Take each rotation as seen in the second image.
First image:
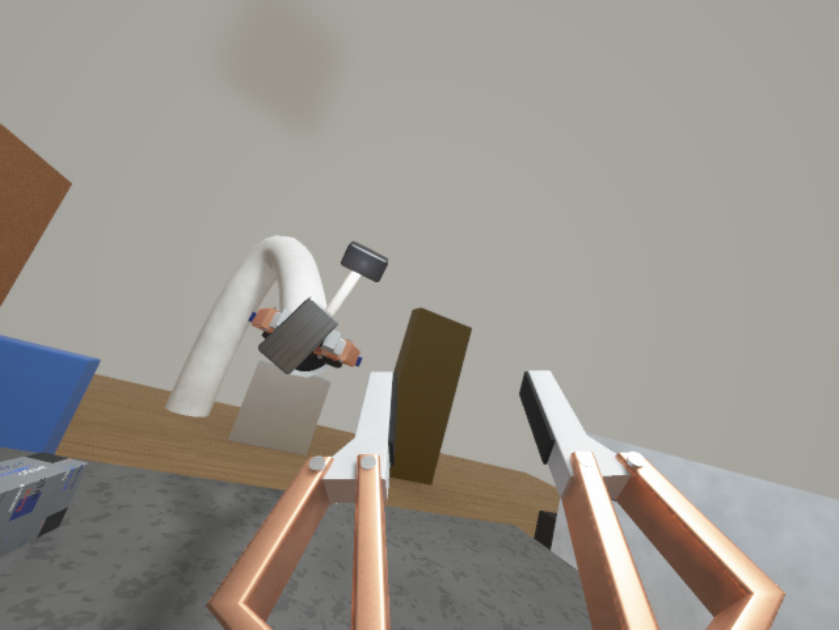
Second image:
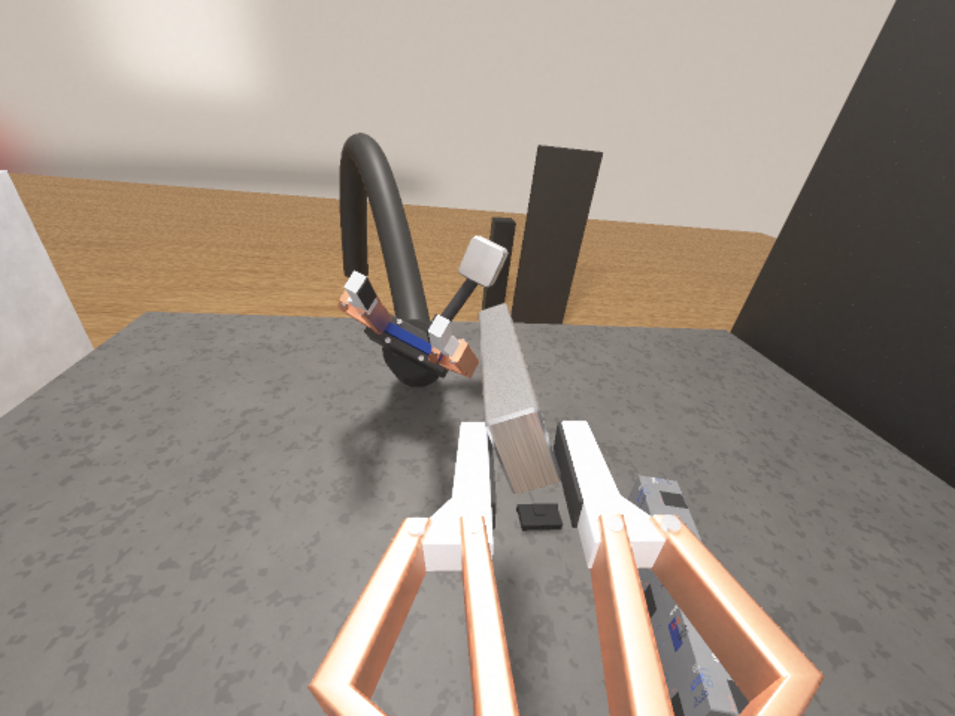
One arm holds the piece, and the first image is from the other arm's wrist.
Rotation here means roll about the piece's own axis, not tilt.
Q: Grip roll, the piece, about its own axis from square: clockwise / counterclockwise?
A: Counterclockwise

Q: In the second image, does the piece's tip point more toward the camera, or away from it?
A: Away

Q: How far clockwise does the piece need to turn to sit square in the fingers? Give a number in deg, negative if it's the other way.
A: 19.4
